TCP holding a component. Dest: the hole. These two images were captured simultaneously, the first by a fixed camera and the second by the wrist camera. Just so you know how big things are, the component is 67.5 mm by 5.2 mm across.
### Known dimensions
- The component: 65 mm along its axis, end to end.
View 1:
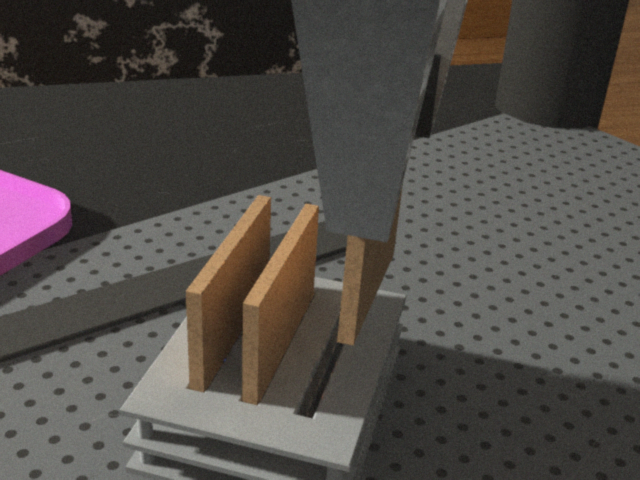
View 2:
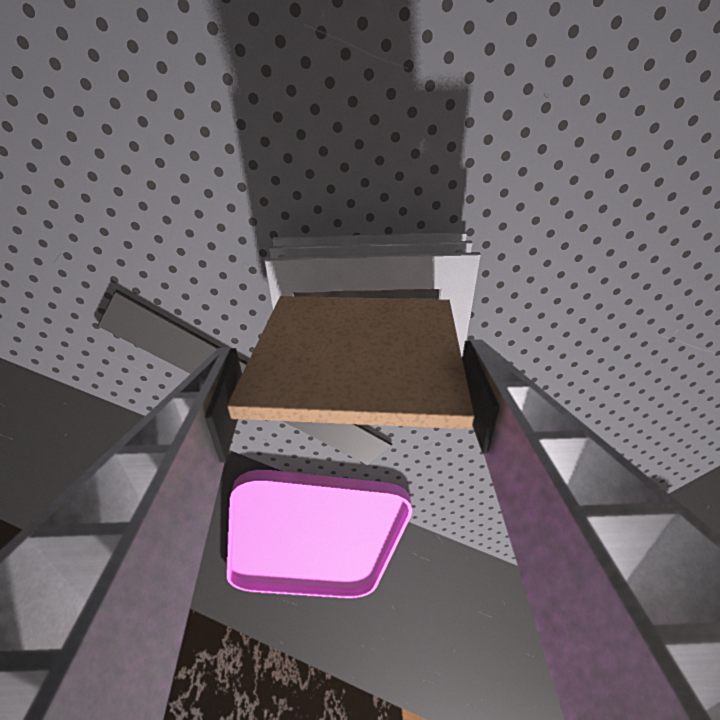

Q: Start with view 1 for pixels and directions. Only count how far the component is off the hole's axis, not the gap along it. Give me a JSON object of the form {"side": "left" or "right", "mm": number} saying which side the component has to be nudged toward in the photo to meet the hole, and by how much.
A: {"side": "left", "mm": 11}

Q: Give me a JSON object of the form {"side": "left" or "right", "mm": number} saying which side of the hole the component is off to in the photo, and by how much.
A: {"side": "right", "mm": 11}

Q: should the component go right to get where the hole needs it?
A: no

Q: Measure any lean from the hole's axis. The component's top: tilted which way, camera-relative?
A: Away from the camera.

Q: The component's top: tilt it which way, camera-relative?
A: Toward the camera.

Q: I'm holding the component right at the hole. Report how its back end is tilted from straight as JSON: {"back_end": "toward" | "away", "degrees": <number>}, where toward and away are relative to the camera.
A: {"back_end": "away", "degrees": 6}
